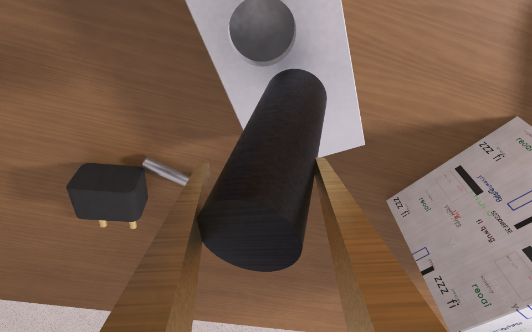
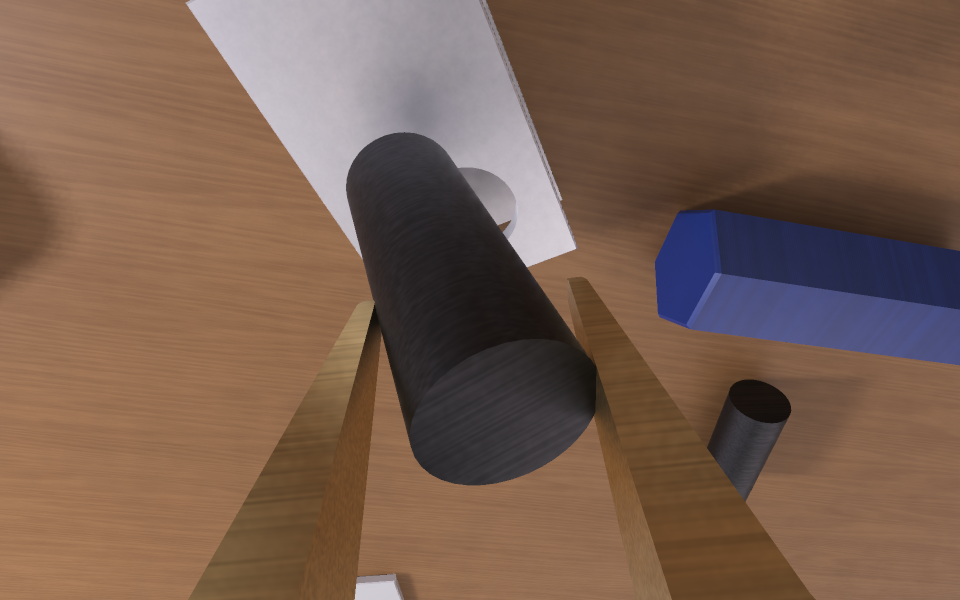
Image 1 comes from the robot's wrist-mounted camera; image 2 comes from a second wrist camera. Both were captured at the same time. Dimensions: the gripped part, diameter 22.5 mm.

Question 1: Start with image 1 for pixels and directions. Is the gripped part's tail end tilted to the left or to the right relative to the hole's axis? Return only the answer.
left
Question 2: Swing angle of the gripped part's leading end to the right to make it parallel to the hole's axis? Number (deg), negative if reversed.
-14.9
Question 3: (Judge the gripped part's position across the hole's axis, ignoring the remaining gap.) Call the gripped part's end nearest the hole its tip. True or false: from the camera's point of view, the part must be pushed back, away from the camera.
False
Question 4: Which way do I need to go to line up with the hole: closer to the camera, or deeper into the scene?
Closer to the camera.
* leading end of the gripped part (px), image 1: x=295, y=99
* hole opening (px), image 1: x=262, y=33
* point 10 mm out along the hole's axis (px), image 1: x=263, y=41
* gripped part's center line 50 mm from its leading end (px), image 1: x=263, y=192
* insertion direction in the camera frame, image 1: [-0.04, -0.62, 0.79]
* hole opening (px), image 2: x=466, y=215
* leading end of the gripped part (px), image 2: x=403, y=187
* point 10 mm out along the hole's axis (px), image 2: x=467, y=236
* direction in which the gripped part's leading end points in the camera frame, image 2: [-0.29, -0.56, 0.78]
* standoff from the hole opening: 18 mm
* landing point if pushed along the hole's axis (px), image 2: x=408, y=150
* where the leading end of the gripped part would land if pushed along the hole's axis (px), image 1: x=290, y=79
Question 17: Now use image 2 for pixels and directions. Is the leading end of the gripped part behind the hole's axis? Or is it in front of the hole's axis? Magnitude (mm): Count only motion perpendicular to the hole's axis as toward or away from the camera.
in front, 16 mm
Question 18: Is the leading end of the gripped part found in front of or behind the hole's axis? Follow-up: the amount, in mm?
in front, 16 mm
